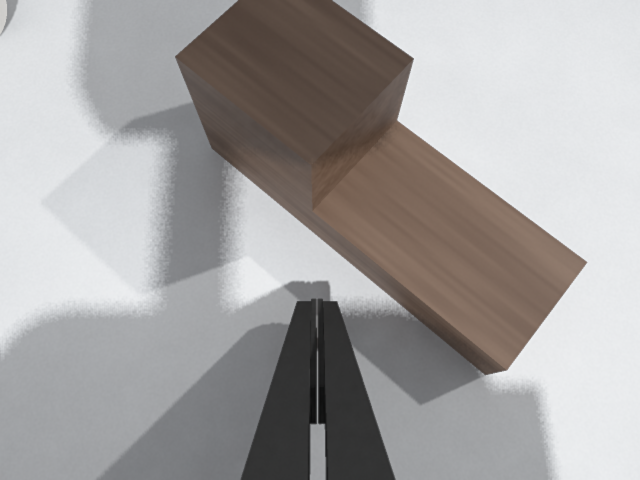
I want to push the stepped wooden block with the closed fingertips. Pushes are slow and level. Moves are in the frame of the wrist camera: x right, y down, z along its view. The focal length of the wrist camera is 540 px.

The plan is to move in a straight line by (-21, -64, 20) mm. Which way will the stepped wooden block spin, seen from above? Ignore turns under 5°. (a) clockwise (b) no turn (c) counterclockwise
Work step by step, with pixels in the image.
The push goes from (317, 315) to (239, 61).
In the image, it goes mostly up.
The center of mass is at (351, 160). Projected to the push's height, it's at (349, 176).
The push's line passes left of the center of mass.
Pushing up, left of the center of mass, turns it clockwise.
Answer: a
